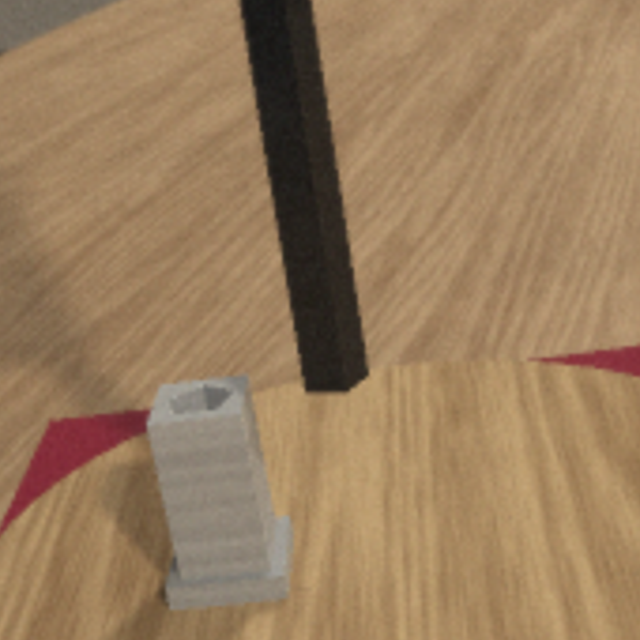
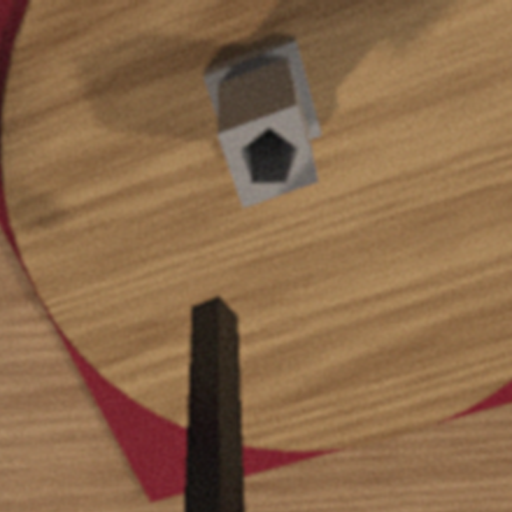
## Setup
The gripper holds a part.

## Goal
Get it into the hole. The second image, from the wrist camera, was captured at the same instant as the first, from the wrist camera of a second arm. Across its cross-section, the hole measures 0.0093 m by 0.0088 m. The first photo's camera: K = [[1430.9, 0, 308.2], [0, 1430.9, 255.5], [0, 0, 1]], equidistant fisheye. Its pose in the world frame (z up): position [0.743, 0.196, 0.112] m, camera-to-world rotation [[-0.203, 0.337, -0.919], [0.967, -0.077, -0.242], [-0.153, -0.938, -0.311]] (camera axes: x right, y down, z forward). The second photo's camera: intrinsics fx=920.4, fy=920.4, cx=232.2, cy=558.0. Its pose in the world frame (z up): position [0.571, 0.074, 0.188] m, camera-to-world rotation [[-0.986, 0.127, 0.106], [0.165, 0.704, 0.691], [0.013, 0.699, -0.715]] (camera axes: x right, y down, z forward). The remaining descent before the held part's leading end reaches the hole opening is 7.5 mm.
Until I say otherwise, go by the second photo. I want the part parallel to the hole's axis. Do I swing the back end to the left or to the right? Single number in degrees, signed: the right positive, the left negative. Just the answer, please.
0
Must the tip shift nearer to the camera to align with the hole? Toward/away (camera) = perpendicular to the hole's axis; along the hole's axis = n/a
Yes
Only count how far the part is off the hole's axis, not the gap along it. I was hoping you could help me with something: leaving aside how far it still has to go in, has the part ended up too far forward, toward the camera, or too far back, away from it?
back
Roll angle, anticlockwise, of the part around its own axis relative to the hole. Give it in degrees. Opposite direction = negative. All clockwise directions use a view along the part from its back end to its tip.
-14
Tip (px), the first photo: [333, 381]
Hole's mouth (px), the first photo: [198, 399]
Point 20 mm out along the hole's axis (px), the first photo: [171, 262]
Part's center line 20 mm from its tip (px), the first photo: [308, 227]
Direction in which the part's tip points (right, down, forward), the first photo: [0.15, 0.94, 0.31]
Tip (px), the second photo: [213, 317]
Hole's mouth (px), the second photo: [269, 158]
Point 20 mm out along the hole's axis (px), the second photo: [274, 211]
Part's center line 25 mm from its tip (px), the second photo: [213, 399]
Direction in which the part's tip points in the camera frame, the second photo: [-0.01, -0.70, 0.72]
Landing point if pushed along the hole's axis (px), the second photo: [213, 296]
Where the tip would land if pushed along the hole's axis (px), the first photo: [342, 435]
